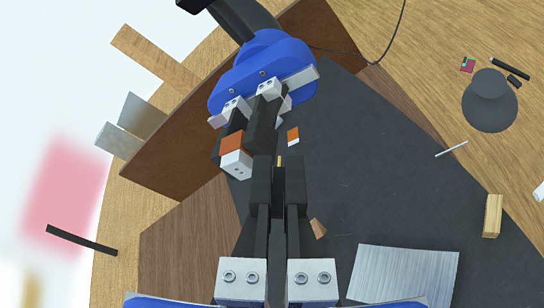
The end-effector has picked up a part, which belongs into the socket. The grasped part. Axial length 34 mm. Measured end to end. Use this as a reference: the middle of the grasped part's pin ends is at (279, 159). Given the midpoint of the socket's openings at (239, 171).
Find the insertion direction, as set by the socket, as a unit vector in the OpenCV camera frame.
[0.02, -0.81, 0.58]
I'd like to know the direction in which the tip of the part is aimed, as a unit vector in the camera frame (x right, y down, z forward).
[0.05, -0.84, 0.54]
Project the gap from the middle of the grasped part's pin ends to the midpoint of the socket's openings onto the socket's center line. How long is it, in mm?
5.8 mm
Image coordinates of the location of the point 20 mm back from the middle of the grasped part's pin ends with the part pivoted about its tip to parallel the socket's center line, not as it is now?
(279, 190)
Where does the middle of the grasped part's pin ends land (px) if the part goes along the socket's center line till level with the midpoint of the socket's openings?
(279, 150)
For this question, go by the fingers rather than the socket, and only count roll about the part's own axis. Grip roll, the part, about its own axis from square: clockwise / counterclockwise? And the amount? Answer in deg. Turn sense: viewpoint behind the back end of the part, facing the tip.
Hard to tell from this view: probably between 30 degrees clockwise and 8 degrees counterclockwise. I'd look again from closer, or from another side.
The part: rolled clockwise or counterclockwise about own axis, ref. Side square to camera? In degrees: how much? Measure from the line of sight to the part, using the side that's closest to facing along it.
Hard to tell from this view: somewhere between 8 degrees clockwise and 30 degrees counterclockwise. A closer look or another angle would help.
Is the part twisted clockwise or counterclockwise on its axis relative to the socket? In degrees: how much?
Unclear from this view: probably between 43 degrees clockwise and 6 degrees clockwise. A closer look or another angle would help.
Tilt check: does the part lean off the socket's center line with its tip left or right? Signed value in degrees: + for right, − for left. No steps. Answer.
+1
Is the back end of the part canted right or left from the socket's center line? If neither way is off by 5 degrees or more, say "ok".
ok
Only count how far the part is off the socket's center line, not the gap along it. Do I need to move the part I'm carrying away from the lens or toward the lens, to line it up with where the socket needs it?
I need to move it away from the lens.
